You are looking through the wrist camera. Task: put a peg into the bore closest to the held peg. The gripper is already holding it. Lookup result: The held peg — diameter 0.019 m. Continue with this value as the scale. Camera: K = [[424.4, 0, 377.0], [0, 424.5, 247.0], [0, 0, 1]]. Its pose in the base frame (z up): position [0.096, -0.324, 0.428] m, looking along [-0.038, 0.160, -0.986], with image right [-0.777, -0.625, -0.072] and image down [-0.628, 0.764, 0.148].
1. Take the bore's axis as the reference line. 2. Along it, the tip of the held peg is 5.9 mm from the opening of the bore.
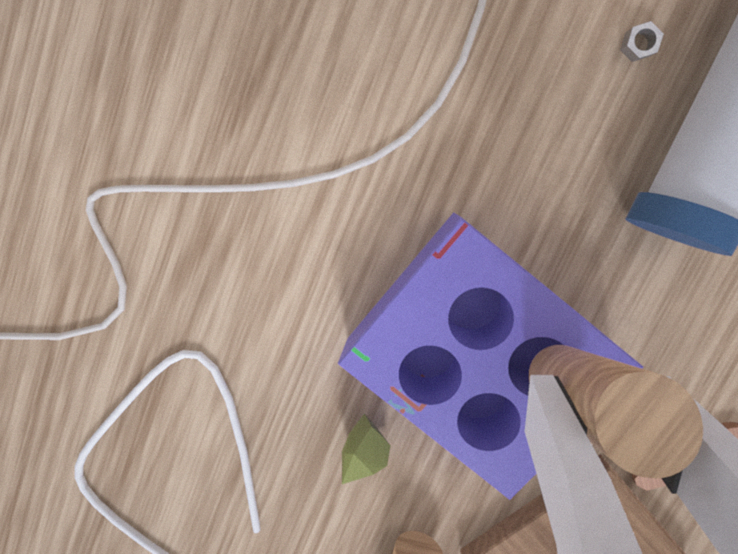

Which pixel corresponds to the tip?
(561, 377)

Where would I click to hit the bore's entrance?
(540, 367)

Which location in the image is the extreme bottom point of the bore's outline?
(539, 397)

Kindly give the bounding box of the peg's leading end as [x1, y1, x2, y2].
[528, 345, 594, 410]

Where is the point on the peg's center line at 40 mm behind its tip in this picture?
(625, 412)

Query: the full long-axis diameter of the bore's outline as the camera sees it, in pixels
66 px

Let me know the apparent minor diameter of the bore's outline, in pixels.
61 px

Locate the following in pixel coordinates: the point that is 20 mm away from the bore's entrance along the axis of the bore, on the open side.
(564, 399)

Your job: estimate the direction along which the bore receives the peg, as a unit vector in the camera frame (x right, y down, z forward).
[0.07, -0.15, 0.99]

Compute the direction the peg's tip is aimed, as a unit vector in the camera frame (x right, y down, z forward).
[0.10, 0.12, 0.99]

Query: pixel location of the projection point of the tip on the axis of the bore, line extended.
(547, 376)

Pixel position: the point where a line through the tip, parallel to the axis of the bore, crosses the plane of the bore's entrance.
(554, 368)

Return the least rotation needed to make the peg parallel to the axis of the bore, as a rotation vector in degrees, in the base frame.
[-11, -11, 0]

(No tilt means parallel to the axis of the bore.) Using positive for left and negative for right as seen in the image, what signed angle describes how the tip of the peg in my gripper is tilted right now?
-2°

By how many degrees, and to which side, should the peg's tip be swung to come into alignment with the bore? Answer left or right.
2 degrees, left

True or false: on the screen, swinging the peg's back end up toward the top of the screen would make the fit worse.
True

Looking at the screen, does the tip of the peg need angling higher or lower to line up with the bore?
Higher

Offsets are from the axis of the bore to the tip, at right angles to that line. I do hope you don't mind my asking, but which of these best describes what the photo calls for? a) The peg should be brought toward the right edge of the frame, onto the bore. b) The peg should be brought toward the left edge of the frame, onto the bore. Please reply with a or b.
b

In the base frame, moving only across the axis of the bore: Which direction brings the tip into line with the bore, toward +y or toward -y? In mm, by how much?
+y, 3 mm

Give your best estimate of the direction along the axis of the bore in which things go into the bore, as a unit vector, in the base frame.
[0.00, 0.00, -1.00]
